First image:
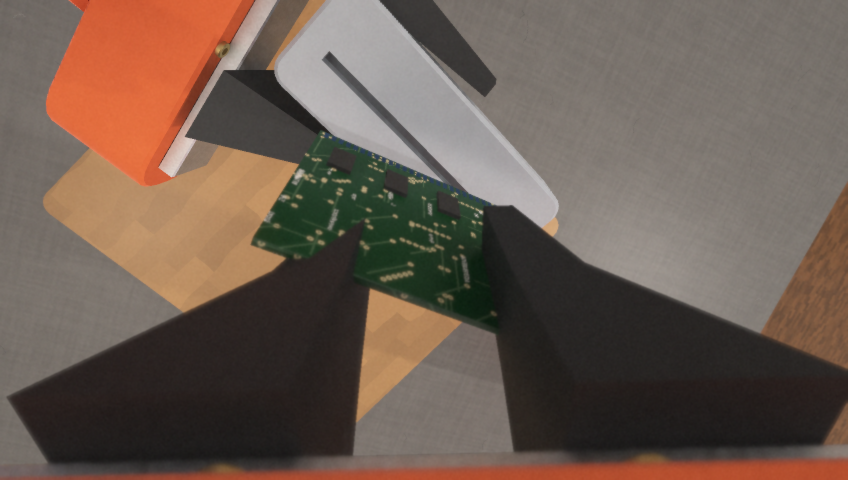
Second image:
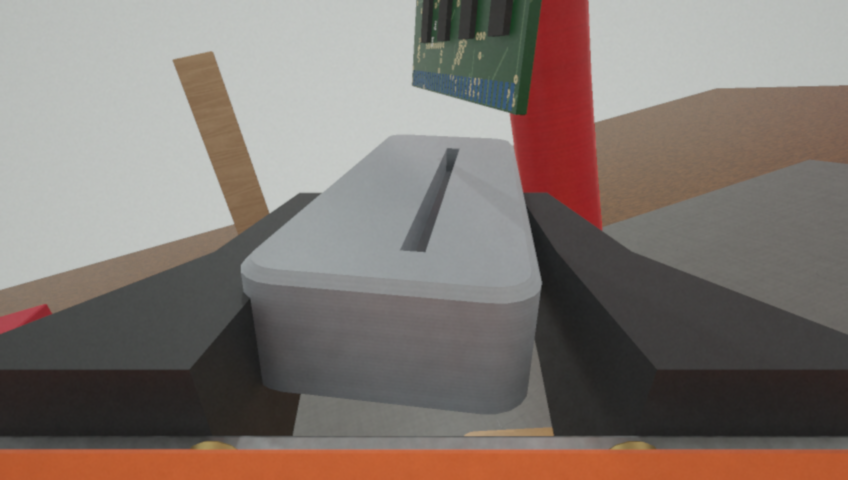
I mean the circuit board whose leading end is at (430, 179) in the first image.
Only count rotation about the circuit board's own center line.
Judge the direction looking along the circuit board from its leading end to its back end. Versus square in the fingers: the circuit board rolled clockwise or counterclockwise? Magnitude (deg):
Counterclockwise, 26 degrees
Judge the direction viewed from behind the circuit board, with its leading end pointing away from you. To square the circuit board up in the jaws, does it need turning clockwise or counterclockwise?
Counterclockwise
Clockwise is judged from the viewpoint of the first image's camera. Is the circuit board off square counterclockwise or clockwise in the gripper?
Clockwise
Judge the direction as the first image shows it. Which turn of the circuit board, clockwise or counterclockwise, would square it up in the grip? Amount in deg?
Counterclockwise, 26 degrees
